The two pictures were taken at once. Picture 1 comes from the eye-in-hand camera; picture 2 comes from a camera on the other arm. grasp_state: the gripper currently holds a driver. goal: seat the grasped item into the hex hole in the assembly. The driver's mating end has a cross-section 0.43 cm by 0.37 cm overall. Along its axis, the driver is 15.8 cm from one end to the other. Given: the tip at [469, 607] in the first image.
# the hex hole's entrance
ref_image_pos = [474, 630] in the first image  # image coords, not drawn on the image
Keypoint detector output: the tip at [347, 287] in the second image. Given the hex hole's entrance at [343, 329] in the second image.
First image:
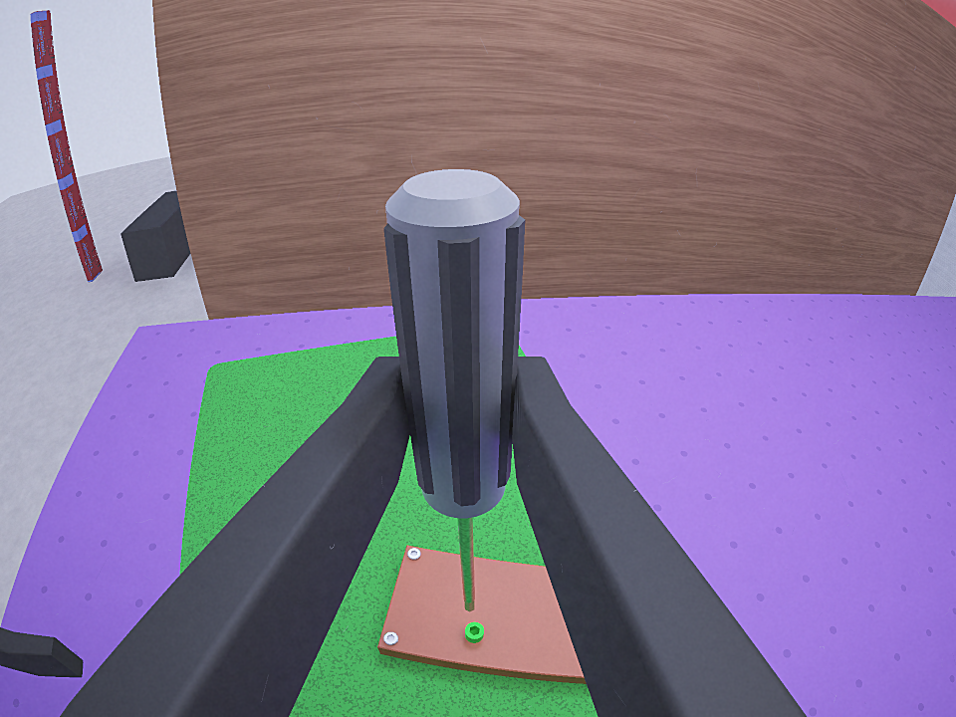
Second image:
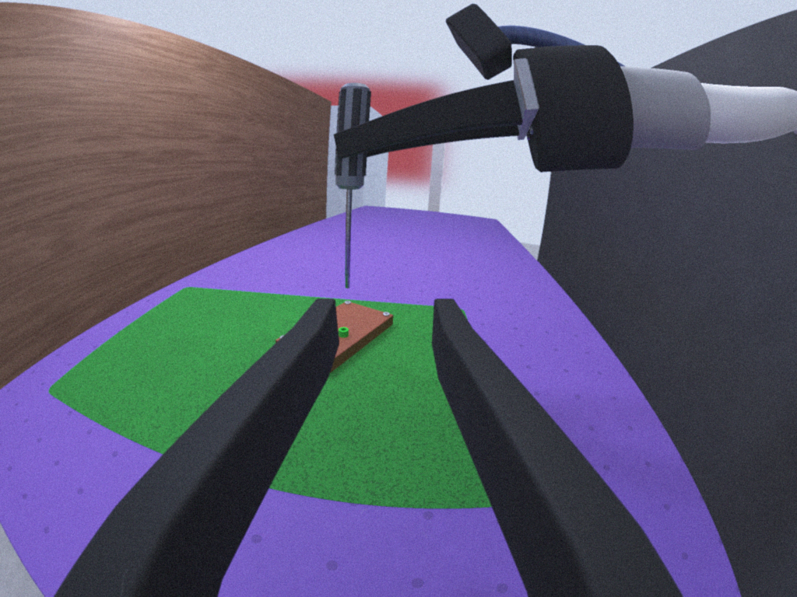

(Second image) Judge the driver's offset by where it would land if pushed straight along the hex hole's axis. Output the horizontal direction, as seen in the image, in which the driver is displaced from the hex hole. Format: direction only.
right

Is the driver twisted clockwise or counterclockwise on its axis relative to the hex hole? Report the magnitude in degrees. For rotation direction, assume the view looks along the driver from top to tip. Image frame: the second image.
Hard to tell from this view: somewhere between 13° clockwise and 15° counterclockwise. A closer look or another angle would help.

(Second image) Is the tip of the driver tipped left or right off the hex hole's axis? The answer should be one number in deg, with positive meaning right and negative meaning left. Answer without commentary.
0

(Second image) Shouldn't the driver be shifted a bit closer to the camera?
No

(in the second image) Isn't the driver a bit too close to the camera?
Yes

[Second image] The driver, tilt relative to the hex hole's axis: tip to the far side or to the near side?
Far side
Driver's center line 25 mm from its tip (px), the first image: [468, 581]
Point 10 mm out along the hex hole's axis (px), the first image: [475, 623]
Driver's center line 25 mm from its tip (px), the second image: [347, 258]
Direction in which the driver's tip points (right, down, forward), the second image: [-0.07, 0.90, 0.43]
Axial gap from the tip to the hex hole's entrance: 4.17 cm
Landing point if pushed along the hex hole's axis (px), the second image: [347, 332]
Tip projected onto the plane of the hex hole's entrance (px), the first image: [467, 641]

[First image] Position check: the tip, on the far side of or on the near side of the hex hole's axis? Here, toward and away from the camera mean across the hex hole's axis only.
Near side

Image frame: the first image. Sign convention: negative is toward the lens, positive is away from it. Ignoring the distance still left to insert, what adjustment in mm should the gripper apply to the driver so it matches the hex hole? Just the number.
5.9
